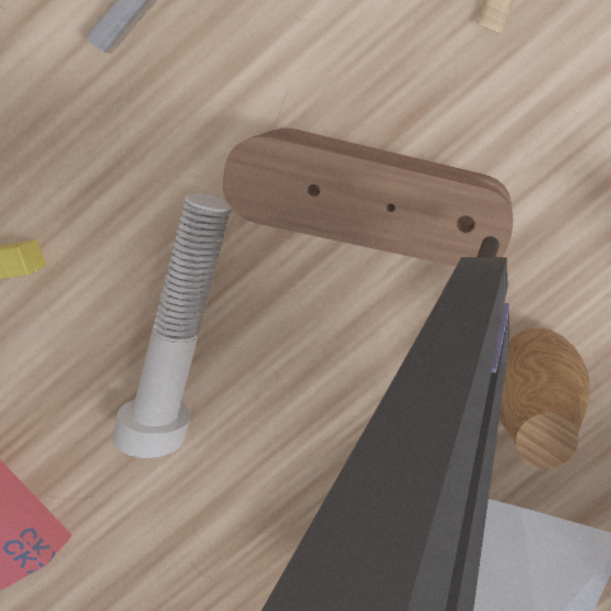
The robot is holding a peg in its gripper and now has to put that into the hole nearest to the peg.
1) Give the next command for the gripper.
Tilt the peg's back end 7° right and 7° up in the image, pivoting on its tip. Move the peg 6.9 mm left. Then guide it straight in.
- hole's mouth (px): (465, 224)
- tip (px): (490, 244)
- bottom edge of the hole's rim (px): (465, 233)
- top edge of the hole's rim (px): (465, 216)
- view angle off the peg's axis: 25°
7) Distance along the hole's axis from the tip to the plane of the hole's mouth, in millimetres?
Hard to tell from nearly end-on: probably 13 to 32 mm. A look from the side would help.
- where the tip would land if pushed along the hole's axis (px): (491, 223)
